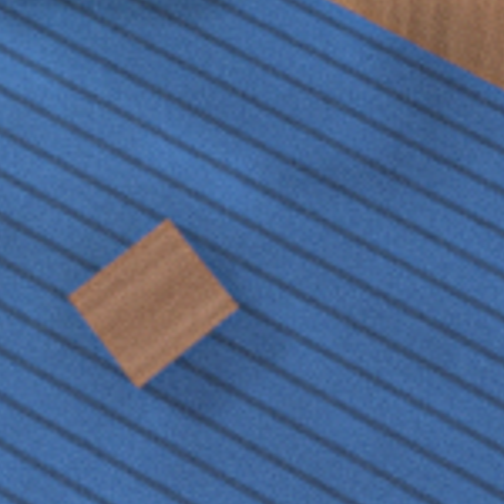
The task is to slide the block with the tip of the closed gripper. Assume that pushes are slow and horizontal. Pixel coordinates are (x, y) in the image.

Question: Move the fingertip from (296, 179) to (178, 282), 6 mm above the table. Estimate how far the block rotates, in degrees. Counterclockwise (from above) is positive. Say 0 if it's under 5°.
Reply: 0
